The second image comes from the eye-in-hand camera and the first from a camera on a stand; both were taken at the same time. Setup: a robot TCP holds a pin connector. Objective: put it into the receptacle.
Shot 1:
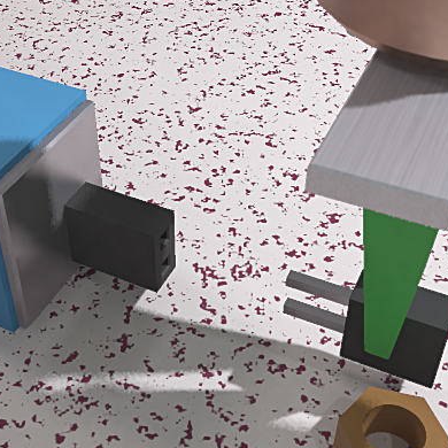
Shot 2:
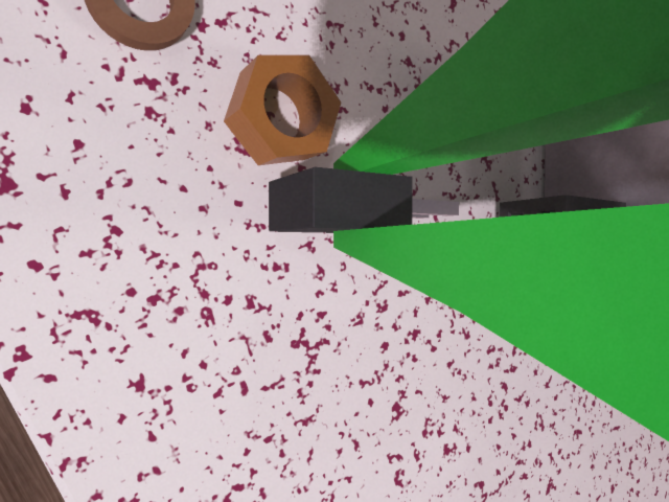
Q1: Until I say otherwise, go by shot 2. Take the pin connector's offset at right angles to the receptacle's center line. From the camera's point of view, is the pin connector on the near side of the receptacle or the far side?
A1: The near side.
